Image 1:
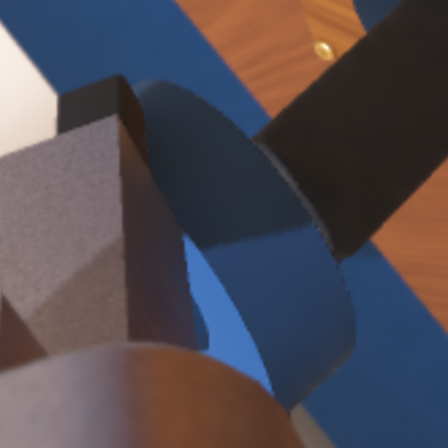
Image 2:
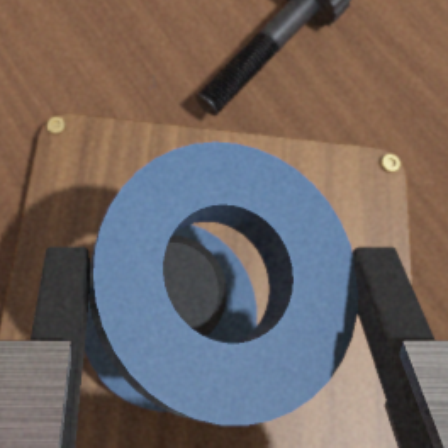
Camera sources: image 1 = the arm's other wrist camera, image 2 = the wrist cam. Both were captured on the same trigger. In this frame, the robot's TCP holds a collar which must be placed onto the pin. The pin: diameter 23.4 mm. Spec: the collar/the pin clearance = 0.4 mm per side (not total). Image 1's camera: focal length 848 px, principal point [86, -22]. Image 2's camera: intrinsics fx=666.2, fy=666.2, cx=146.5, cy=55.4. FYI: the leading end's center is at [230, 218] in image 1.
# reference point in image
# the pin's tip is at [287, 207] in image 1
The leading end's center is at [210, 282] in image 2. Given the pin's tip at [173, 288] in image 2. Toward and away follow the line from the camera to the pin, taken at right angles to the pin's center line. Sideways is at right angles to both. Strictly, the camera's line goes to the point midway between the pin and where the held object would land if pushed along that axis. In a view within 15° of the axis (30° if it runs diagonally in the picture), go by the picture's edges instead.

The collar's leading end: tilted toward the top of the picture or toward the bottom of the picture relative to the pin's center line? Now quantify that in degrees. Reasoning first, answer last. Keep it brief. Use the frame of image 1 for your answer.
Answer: Leading end at [230, 218]
10 mm back along its center line: [179, 257]
If it were straight, that would be at [182, 263]
The difference has a component of 6.6 px toward the top of the picture
At about 7.09 px/mm, that's 6.6 / 7.09 = 0.9 mm
Its rear end leans asin(0.9 / 10) = 5° that way, so its leading end points toward the bottom of the picture
So: Down, 5°

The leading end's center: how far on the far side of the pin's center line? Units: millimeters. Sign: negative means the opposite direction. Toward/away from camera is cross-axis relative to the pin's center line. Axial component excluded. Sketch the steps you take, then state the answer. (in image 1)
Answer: Leading end at [230, 218], pin at [287, 207]
Gap along the axis ≈ 9.7 mm
Pushed straight on, it lands at [274, 177]
Its miss has a component of 10.8 px nearer to the camera
Scale that way ≈ 2.01 px/mm
Offset = 10.8 / 2.01 = 5.4 mm
So: -5.4

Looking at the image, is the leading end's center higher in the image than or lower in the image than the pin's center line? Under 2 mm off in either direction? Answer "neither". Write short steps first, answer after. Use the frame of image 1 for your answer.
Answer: Leading end at [230, 218], pin at [287, 207]
Gap along the axis ≈ 9.7 mm
Pushed straight on, it lands at [274, 177]
Its miss has a component of 31.3 px toward the top of the picture
Scale that way ≈ 6.7 px/mm
Offset = 31.3 / 6.7 = 4.7 mm
So: Higher

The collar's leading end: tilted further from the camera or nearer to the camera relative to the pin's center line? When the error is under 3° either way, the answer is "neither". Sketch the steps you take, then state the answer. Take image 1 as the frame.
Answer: If it were straight, the collar would be seen about 75° from end-on
It's seen about 69° from end-on
Its rear end leans 75 - 69 = 6° nearer to the camera, so its leading end points further from the camera
So: Further
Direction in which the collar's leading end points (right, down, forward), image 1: [0.81, -0.46, 0.37]
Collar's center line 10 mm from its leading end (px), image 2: [222, 275]
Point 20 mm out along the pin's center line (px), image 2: [177, 274]
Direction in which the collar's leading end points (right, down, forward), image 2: [-0.14, 0.44, 0.89]
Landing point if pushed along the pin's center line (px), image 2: [206, 289]

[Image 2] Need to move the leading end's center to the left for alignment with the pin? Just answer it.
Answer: Yes

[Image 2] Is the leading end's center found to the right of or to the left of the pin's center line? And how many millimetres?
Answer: Right, 7.1 mm
